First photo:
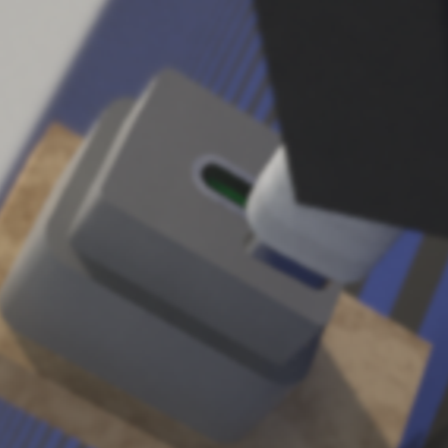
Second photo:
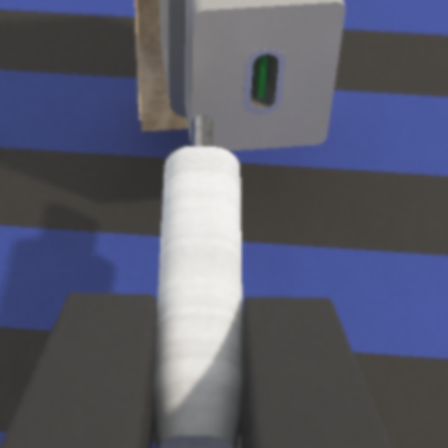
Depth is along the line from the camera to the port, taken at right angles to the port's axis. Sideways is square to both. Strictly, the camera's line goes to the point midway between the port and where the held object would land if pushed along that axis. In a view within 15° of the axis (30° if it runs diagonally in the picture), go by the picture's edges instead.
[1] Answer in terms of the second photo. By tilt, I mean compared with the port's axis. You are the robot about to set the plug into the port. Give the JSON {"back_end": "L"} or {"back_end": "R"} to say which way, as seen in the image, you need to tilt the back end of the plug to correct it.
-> {"back_end": "R"}
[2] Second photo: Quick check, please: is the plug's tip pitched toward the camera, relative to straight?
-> No
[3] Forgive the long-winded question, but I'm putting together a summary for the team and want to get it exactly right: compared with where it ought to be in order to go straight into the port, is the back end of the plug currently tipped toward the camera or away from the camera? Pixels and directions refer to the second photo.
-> Toward
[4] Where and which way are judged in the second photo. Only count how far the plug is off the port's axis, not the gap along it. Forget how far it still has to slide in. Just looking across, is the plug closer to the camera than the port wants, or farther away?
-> farther away
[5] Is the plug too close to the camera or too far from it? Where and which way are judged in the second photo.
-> Too far
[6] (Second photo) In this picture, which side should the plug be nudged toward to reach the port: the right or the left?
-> It should be nudged toward the right.
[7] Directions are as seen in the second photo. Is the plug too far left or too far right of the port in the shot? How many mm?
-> Left, 8.4 mm
